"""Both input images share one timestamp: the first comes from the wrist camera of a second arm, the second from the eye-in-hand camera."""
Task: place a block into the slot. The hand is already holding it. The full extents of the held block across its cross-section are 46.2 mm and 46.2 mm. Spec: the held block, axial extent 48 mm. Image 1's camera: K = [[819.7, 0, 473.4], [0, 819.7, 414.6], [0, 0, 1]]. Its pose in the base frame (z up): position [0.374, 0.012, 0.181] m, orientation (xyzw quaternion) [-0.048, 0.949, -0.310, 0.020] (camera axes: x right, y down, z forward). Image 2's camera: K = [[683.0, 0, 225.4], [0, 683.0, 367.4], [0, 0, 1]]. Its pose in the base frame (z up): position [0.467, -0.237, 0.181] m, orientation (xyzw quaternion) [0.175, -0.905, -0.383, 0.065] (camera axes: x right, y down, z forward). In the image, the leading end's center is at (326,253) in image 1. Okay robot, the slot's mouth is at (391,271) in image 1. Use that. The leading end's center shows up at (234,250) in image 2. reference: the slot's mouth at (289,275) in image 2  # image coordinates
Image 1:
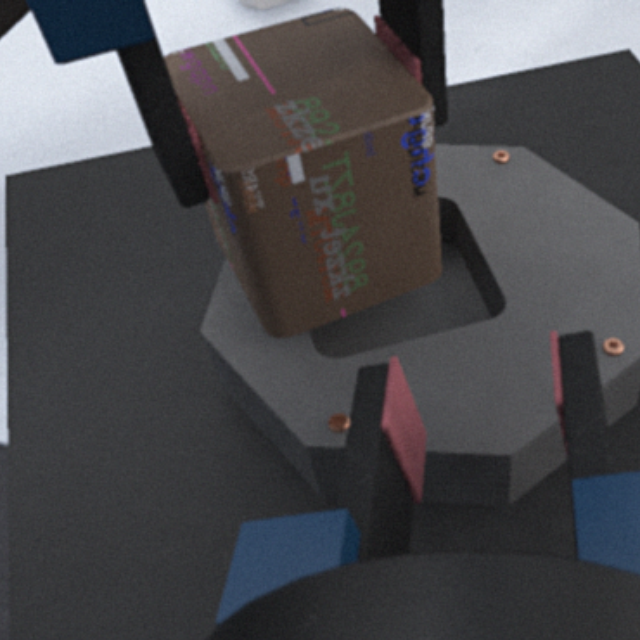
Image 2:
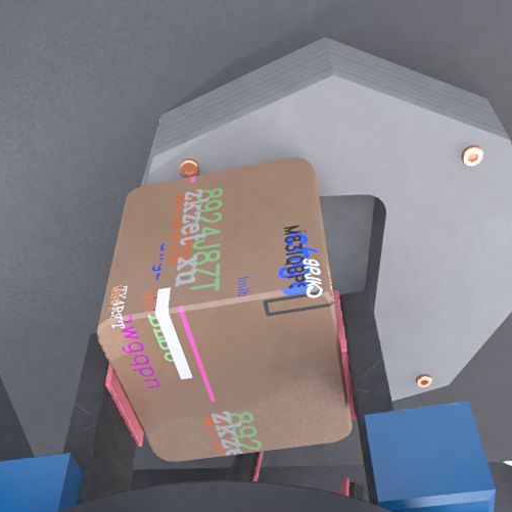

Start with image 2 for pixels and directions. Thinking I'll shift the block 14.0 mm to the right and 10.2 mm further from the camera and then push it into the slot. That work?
Not yet. Roll the block 9 deg clockwise, as seen from its back end. Then make that move, and slide it straight in.
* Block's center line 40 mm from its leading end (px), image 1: (298,113)
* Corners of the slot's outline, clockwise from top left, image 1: (279,232), (451,192), (513,313), (319,364)
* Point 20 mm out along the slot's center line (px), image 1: (383,208)
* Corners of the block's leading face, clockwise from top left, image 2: (124,191), (309,155), (331,301), (174,326)
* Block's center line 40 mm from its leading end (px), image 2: (233,360)
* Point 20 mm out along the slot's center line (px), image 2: (292,325)
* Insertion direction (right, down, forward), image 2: [0.02, -0.72, 0.70]
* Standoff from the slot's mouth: 1.6 mm
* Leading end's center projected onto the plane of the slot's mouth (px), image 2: (234,246)
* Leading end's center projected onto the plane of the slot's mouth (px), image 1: (327,257)
